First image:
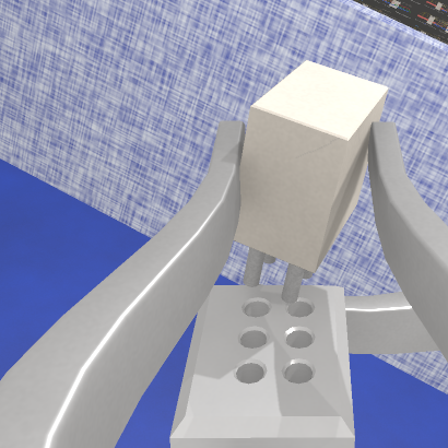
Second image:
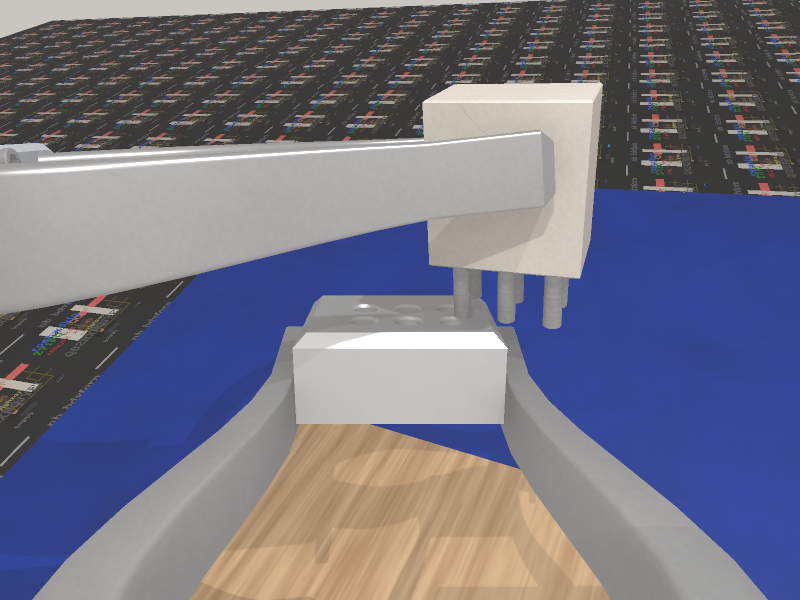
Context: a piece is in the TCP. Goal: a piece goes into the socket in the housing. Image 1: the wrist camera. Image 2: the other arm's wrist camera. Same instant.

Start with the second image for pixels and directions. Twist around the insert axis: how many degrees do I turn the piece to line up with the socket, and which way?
21°, counterclockwise
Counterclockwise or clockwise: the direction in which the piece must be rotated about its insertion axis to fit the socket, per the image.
counterclockwise
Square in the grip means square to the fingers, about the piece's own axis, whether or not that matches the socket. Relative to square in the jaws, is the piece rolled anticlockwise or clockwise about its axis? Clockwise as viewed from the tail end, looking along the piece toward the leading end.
Clockwise
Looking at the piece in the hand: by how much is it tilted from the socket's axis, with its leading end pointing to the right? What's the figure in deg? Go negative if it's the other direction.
2
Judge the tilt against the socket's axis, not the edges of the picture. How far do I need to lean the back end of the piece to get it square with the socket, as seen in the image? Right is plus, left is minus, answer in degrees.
2°
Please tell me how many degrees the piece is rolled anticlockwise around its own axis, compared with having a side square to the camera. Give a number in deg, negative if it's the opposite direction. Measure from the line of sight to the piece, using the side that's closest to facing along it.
-11
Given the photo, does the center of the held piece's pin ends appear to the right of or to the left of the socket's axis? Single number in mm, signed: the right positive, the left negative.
19
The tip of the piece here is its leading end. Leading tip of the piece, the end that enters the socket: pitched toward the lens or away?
Away
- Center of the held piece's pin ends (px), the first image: (286, 266)
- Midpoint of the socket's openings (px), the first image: (276, 337)
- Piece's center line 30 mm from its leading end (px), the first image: (315, 136)
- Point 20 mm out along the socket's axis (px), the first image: (274, 240)
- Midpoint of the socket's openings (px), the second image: (407, 314)
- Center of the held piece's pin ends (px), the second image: (510, 309)
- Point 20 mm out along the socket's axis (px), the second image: (408, 206)
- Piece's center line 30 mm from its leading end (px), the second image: (514, 145)
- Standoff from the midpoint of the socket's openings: 1 mm
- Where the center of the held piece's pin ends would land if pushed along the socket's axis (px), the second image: (510, 316)
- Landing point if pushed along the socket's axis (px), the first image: (286, 271)
